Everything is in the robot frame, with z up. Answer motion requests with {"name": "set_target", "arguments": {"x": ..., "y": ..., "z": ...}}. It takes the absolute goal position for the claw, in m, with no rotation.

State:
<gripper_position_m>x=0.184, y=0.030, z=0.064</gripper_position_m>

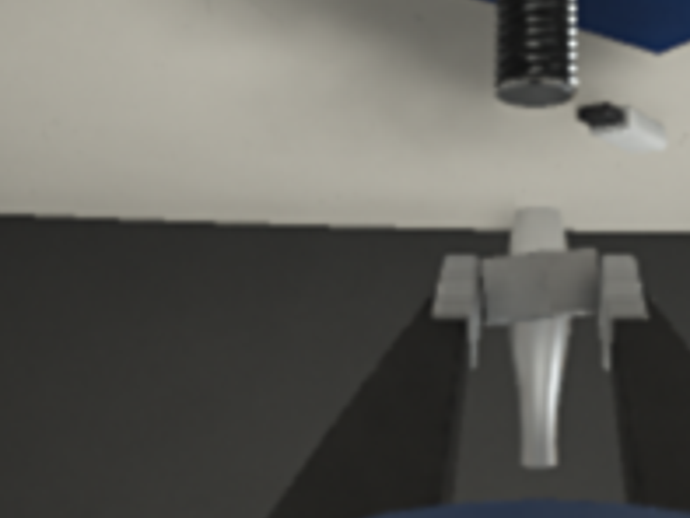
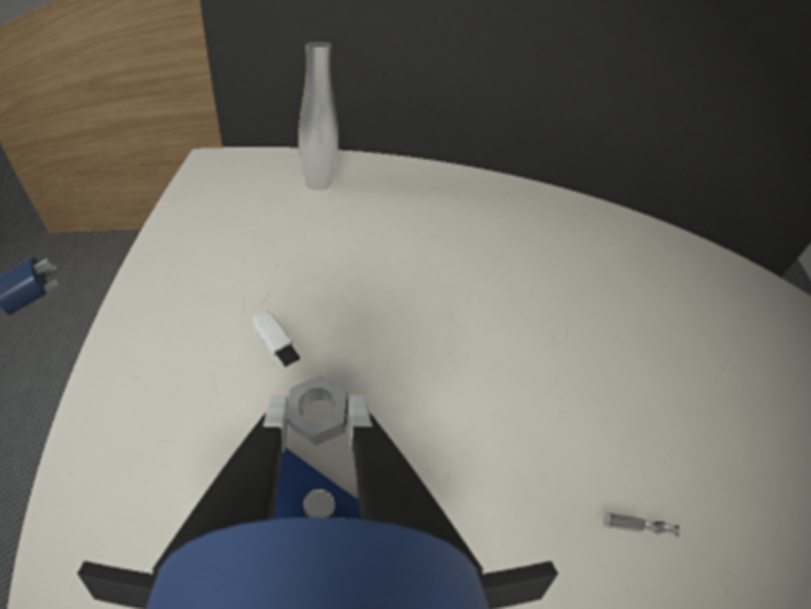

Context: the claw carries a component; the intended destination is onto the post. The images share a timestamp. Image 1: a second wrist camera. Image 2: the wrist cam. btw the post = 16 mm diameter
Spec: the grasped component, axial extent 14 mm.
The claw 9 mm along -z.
{"name": "set_target", "arguments": {"x": 0.184, "y": 0.030, "z": 0.055}}
